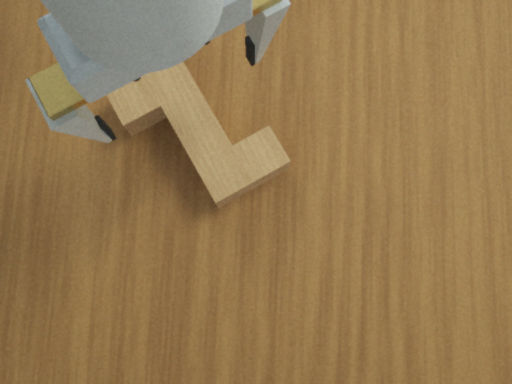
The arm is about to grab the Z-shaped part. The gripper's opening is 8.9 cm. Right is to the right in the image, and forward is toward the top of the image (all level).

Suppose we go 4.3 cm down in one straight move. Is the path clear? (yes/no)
yes
